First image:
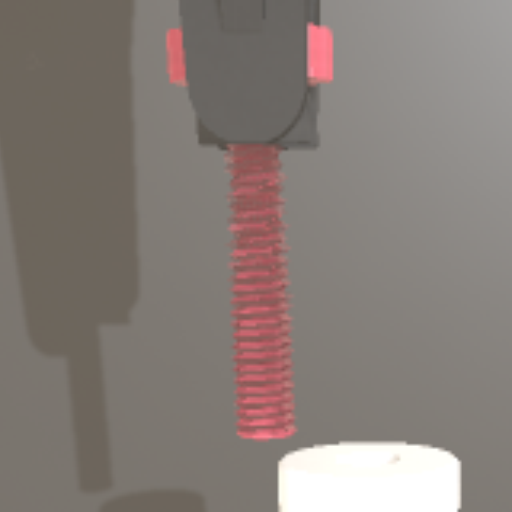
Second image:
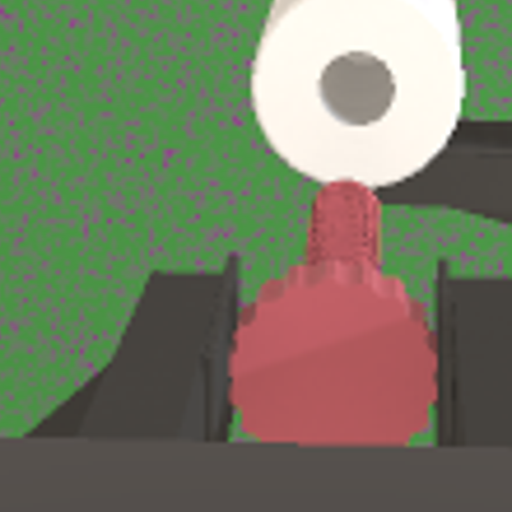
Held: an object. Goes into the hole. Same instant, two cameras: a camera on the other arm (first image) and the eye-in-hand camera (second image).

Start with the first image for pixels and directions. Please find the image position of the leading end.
(266, 434)

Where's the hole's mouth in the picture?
(368, 458)

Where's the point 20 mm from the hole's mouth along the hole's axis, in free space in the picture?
(366, 242)

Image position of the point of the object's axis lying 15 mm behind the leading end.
(259, 272)

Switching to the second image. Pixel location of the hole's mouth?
(356, 89)

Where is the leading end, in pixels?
(345, 211)

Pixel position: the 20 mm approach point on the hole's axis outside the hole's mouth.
(348, 159)

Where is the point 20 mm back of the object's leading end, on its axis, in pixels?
(339, 297)

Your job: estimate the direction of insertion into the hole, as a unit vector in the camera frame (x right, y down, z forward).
[0.05, -0.43, 0.90]

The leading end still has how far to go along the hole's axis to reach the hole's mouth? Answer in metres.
0.0024 m

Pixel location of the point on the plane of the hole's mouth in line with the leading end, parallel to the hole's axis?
(346, 202)

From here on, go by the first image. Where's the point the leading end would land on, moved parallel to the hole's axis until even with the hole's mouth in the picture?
(267, 458)

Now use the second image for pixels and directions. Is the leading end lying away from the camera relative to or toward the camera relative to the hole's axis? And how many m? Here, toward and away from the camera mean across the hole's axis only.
away, 0.0100 m

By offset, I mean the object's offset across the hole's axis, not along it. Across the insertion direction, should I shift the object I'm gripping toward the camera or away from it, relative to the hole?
I should shift it toward the camera.

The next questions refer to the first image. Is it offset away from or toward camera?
Away

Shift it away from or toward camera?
Toward
